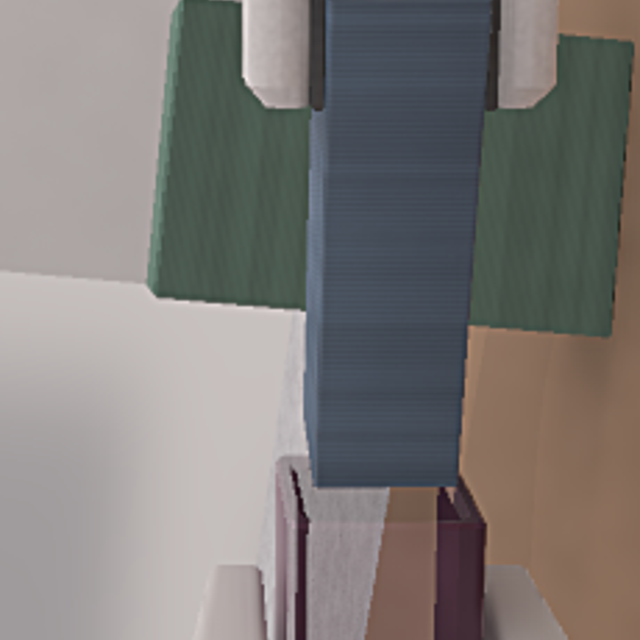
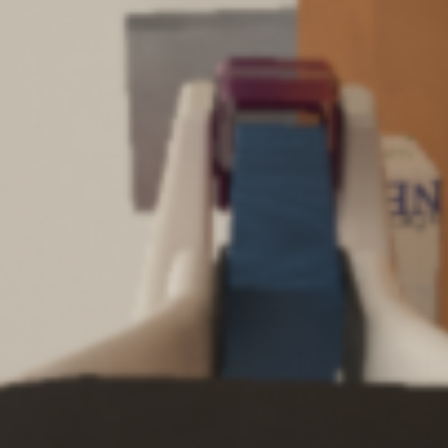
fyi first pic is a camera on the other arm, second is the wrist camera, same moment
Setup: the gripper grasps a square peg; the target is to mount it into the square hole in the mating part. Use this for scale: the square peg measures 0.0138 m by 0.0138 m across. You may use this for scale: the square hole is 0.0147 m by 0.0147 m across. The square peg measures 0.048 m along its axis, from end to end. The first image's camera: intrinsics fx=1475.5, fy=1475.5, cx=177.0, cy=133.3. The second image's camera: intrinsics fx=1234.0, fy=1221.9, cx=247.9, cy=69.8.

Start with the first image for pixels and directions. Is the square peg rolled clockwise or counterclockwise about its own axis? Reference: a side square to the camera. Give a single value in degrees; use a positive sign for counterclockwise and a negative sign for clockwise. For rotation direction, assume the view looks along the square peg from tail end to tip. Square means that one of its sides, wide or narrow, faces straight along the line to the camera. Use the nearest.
9
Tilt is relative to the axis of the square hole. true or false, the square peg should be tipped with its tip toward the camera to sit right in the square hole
true
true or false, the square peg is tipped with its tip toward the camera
false
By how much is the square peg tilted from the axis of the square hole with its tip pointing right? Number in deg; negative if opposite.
-1
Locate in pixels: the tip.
(377, 447)
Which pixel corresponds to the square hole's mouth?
(375, 487)
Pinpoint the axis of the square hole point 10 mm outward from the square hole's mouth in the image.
(377, 390)
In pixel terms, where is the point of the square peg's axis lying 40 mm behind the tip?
(395, 65)
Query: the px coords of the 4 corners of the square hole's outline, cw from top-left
(296, 461), (436, 461), (463, 516), (308, 516)
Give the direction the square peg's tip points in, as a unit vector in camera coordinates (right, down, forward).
[0.01, 0.93, 0.36]
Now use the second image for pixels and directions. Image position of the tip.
(280, 164)
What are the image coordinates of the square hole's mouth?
(279, 159)
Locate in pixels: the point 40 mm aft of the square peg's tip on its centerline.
(282, 304)
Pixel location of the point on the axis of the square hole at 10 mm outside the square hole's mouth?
(280, 173)
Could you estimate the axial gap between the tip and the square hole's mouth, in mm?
4 mm
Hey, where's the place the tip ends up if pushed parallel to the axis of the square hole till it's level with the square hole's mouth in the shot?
(279, 159)
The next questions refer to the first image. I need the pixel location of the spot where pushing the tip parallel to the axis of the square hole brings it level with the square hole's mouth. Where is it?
(376, 487)
